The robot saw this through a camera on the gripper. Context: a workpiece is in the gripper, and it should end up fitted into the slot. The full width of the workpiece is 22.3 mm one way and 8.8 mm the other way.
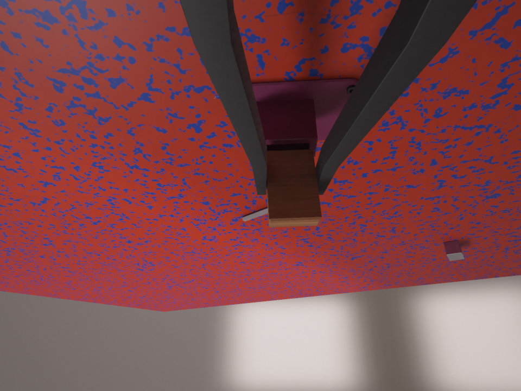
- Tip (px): (288, 154)
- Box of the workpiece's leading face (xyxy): [266, 149, 310, 159]
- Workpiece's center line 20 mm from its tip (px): (291, 191)
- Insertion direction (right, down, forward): [0.00, -0.90, 0.43]
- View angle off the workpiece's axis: 57°
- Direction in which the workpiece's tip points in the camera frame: [-0.04, -0.90, 0.44]
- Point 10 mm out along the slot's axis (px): (285, 168)
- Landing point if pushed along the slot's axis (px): (288, 151)

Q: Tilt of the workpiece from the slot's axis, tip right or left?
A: Left

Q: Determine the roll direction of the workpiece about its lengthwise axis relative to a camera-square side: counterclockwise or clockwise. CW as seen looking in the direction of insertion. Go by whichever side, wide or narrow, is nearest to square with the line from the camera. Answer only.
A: Clockwise

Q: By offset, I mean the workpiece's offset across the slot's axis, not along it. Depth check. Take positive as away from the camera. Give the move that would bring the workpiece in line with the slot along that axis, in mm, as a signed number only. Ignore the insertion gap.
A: -1.6

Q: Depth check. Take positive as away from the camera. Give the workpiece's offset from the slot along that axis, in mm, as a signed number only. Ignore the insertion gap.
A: +1.6

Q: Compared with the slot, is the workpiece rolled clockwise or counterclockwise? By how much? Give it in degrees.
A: 4° clockwise

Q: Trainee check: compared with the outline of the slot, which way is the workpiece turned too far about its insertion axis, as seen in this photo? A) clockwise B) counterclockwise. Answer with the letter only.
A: A
